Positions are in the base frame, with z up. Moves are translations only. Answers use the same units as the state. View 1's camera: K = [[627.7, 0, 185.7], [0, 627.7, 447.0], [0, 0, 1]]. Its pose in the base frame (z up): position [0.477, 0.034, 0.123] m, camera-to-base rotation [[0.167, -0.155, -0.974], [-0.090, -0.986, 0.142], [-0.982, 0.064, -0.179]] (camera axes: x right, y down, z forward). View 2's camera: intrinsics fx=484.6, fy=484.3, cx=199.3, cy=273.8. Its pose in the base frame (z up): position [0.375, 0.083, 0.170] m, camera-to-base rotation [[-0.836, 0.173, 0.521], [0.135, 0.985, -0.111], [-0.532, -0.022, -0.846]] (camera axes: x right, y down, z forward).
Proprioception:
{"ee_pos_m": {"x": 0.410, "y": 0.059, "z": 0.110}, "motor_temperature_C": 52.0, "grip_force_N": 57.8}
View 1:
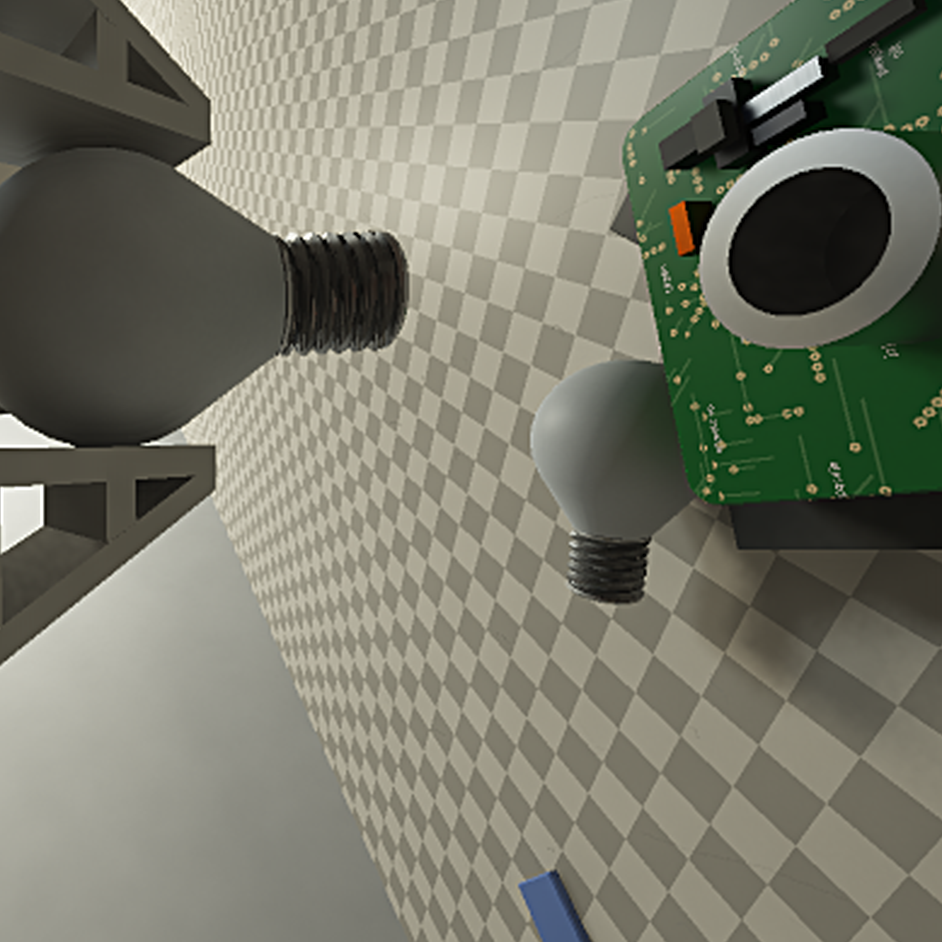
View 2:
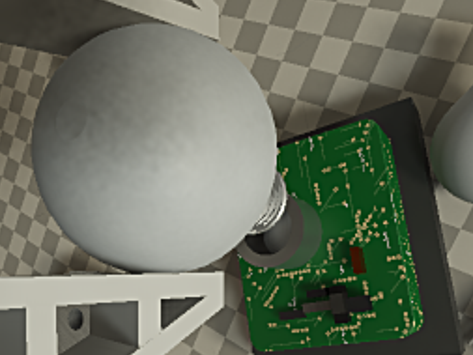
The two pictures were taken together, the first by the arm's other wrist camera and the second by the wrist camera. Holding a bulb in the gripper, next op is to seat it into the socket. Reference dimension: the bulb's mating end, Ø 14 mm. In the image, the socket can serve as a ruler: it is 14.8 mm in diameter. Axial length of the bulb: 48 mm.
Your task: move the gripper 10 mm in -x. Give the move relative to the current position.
{"x": -0.010, "y": 0.000, "z": 0.000}
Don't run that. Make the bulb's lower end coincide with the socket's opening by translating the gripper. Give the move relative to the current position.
{"x": 0.015, "y": -0.002, "z": -0.039}
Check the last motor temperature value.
52.0 C
